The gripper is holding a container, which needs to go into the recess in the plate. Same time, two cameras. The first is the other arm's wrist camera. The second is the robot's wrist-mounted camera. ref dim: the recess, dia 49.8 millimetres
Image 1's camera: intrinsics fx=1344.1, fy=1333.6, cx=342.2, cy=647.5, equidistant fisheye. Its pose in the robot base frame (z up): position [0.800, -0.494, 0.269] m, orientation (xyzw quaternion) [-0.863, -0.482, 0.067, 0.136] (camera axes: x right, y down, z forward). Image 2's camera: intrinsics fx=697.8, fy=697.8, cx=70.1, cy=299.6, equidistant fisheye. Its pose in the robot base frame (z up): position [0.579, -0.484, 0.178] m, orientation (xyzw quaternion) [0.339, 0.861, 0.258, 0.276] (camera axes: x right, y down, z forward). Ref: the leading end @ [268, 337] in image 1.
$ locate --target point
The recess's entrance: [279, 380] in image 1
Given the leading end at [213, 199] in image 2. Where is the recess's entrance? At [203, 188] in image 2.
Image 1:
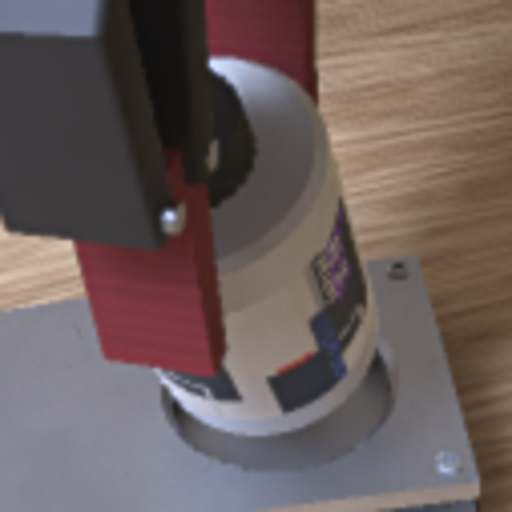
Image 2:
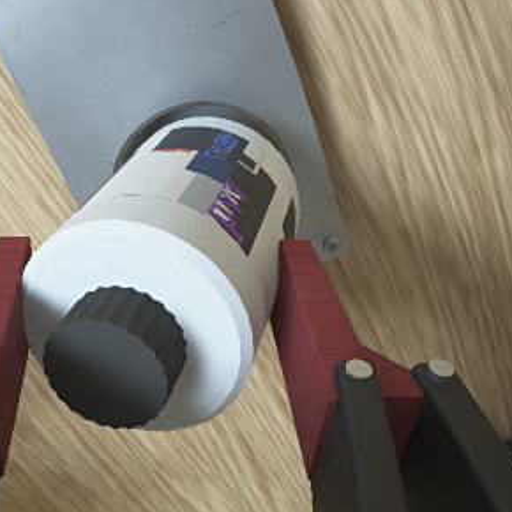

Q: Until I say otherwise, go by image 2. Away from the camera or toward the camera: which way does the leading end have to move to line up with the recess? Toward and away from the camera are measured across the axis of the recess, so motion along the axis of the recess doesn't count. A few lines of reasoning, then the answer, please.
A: Image 2: leading end at [213, 199], recess at [203, 188]
Image 1: leading end at [268, 337], recess at [279, 380]
Let g be the gap along the axis, d the offset away from image 2's camera, and s the offset to the right in image 2
s ≈ 2.1 mm
In image 2 it looks 3.7 mm out along the axis: 0.44 g + 0.9 d - 0.01 s = 3.7
In image 1 it looks 9.7 mm out along the axis: 0.69 g - 0.08 d + 0.72 s = 9.7
Solving: g = 11.7 mm, d = -1.6 mm
=> away
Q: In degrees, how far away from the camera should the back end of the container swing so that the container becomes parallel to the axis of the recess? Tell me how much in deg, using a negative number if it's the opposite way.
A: 7
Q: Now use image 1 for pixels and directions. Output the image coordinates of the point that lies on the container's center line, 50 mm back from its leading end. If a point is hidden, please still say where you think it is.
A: [215, 219]
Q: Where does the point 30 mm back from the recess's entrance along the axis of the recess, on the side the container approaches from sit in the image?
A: [270, 283]
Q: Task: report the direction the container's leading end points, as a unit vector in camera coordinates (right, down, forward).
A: [0.15, 0.23, 0.96]
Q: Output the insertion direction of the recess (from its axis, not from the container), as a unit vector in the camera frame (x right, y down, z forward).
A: [0.02, 0.52, 0.85]
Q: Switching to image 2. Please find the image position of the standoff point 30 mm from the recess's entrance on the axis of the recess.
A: [213, 239]
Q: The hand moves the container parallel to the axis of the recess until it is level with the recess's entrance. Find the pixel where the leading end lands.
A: [209, 181]
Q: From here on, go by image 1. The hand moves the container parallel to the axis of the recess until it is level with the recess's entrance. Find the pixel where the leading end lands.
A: [272, 373]
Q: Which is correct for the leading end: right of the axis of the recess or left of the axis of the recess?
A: left
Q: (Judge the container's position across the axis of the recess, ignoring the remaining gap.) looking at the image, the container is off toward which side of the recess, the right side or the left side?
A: the left side
